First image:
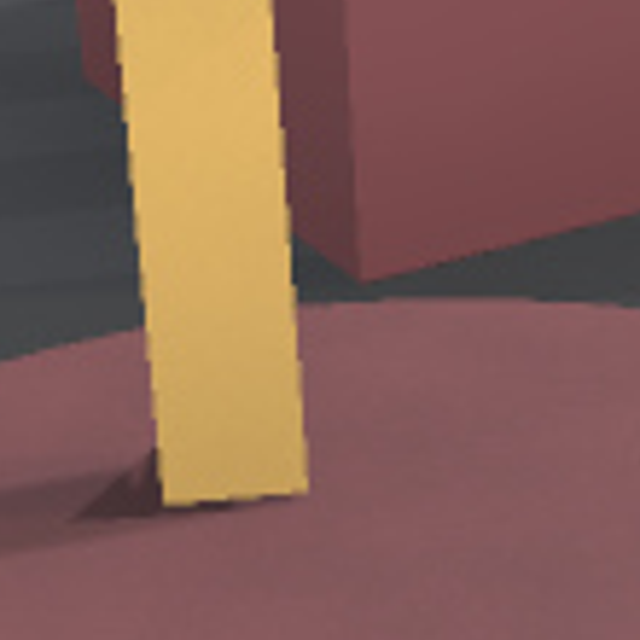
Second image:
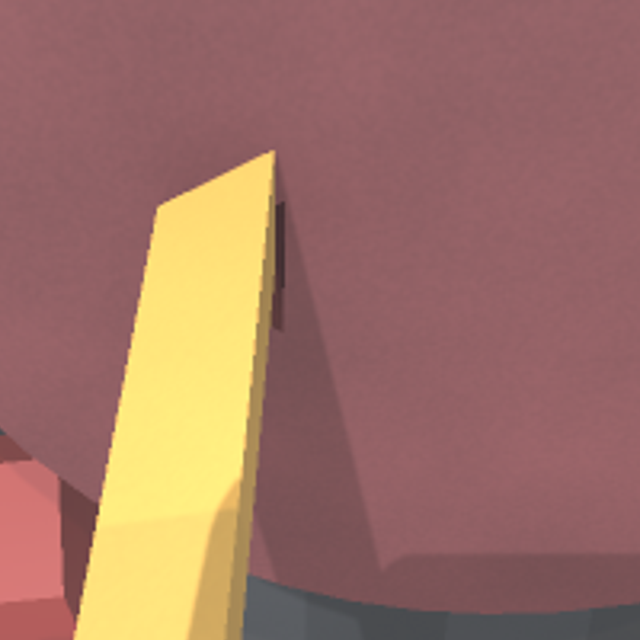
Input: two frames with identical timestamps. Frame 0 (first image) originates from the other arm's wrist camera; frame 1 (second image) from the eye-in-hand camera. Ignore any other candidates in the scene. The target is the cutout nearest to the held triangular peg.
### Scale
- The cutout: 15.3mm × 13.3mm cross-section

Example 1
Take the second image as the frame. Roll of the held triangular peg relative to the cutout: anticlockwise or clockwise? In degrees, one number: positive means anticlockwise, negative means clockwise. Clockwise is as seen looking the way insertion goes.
+1

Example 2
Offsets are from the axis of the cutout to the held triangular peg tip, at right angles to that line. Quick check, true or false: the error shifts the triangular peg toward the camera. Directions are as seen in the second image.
True

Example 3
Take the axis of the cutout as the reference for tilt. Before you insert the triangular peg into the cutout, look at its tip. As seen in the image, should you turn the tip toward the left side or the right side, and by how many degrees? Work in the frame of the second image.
The left side, 3 degrees
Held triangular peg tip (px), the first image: (233, 480)
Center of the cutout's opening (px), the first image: (154, 492)
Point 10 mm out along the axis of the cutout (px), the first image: (144, 390)
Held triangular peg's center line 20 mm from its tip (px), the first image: (215, 267)
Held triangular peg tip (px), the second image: (235, 209)
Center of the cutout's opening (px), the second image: (238, 269)
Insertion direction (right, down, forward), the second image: [0.00, -0.76, 0.65]
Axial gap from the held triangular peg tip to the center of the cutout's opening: 0.5 mm
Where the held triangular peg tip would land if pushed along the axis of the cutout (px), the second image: (235, 206)
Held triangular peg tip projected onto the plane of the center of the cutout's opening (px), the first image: (234, 485)
